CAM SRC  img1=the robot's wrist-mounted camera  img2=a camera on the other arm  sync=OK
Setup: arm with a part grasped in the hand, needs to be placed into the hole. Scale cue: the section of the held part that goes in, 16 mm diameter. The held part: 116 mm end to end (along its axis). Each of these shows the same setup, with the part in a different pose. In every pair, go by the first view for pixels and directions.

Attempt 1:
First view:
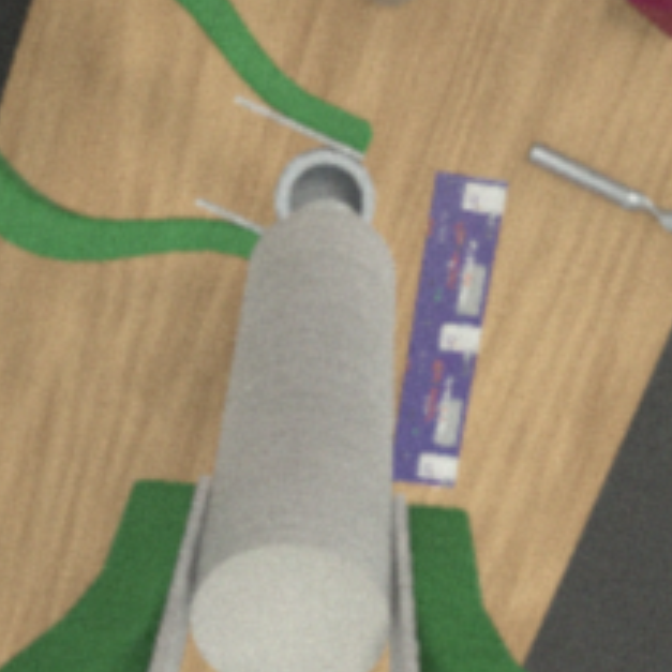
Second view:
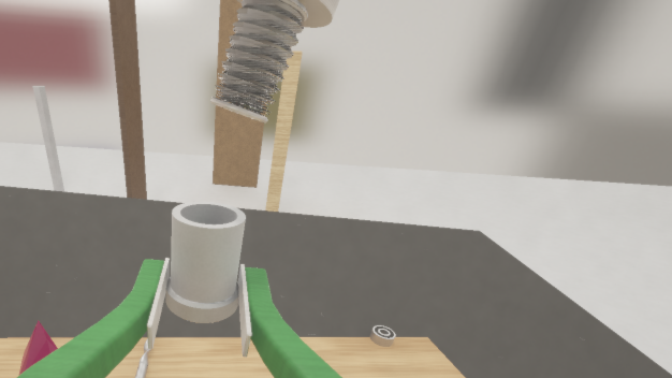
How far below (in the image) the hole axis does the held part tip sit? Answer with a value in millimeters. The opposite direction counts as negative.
6
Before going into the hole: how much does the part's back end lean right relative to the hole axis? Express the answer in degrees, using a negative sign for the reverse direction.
-2
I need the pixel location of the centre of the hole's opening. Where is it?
[325, 203]
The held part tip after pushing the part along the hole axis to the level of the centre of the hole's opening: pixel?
[324, 230]
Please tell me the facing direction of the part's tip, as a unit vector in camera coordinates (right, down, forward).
[0.03, -0.56, 0.83]

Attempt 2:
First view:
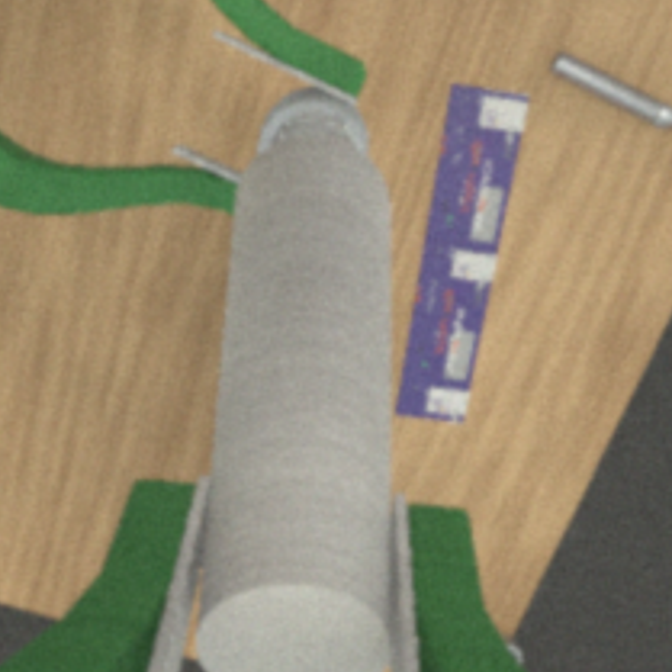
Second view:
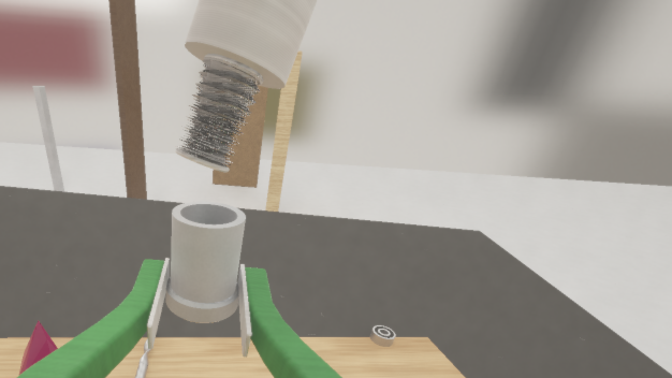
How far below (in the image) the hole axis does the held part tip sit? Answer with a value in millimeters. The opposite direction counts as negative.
-3
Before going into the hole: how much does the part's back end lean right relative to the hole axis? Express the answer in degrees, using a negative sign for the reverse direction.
0
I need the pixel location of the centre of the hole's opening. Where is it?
[310, 159]
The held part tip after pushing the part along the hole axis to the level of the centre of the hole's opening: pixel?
[317, 144]
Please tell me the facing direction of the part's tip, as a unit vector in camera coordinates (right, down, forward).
[0.01, -0.69, 0.72]

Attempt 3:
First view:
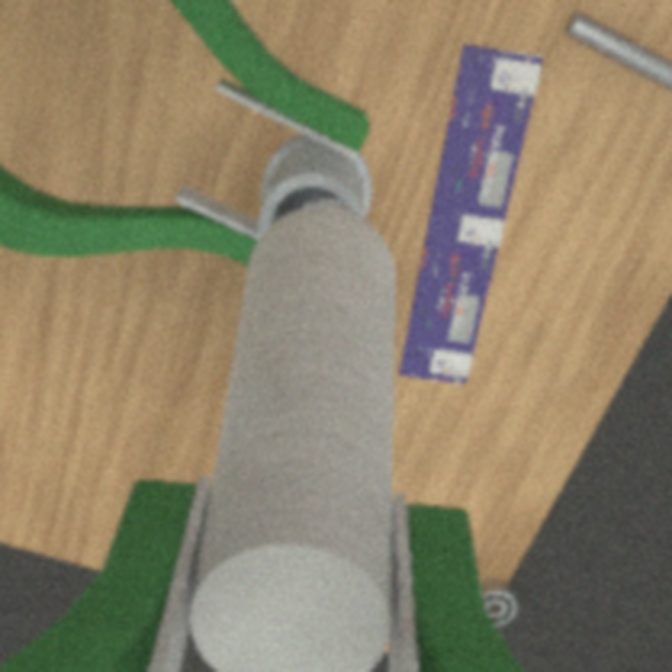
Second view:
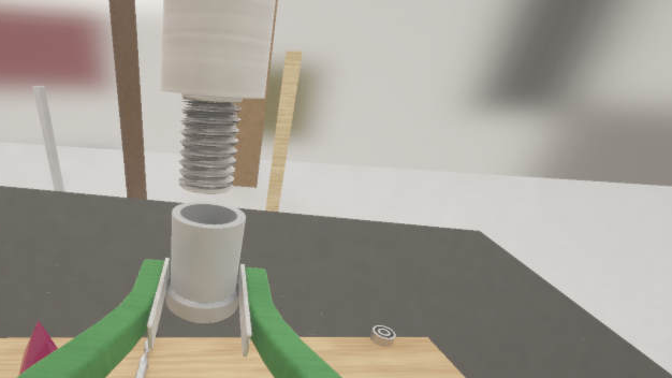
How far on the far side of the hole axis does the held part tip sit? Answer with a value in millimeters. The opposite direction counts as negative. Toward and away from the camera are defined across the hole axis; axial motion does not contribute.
-1
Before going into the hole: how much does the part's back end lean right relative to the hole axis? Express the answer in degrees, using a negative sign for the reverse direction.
0
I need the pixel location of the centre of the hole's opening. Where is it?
[311, 228]
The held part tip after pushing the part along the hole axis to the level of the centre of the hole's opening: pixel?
[326, 226]
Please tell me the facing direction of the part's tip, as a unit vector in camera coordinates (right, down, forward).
[0.03, -0.56, 0.83]

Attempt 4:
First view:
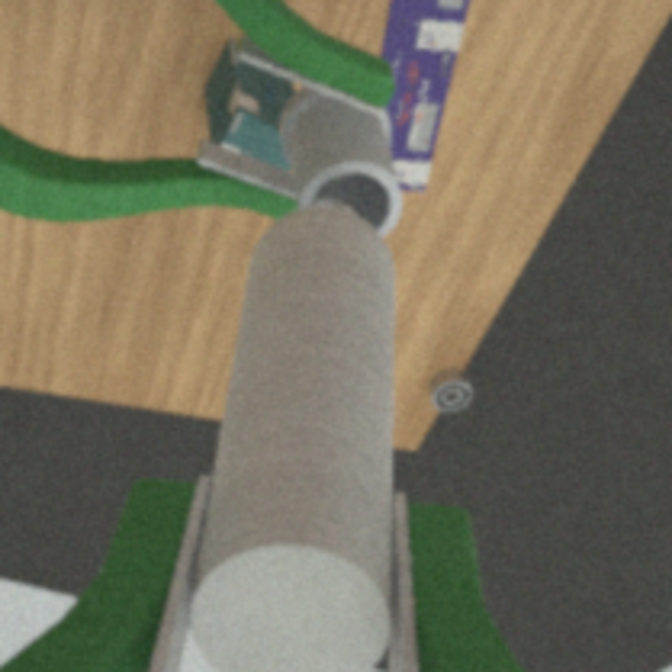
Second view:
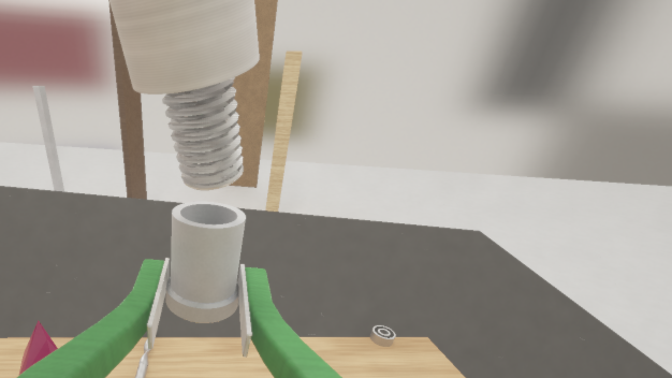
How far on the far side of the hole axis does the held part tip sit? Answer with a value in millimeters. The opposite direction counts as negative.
-4
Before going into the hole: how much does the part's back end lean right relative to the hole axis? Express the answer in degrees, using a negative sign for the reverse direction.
-4
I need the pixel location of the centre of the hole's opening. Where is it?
[350, 208]
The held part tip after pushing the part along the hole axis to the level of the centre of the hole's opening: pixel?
[318, 198]
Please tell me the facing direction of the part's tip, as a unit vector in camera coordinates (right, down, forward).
[0.03, -0.56, 0.83]
